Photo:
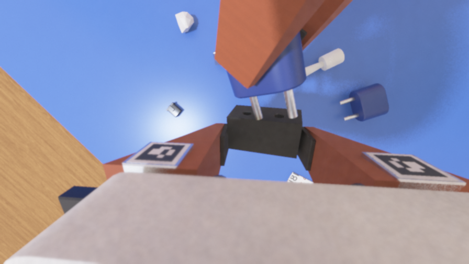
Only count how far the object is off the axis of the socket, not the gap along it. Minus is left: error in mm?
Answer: 6.8 mm

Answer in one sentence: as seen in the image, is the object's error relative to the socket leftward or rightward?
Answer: Its error is rightward.

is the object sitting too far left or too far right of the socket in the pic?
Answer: too far right

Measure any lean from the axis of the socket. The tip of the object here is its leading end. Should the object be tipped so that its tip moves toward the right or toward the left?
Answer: Its tip should move toward the left.

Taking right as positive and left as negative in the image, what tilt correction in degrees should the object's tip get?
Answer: -17°

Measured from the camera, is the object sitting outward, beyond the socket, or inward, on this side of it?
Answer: Inward

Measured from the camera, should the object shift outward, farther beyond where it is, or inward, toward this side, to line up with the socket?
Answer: Outward

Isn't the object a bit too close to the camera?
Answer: Yes

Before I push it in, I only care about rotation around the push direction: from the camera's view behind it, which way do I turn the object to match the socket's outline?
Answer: Counterclockwise

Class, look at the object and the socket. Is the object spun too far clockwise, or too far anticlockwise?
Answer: clockwise

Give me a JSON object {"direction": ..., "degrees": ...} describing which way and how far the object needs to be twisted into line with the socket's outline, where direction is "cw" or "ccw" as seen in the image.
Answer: {"direction": "ccw", "degrees": 17}
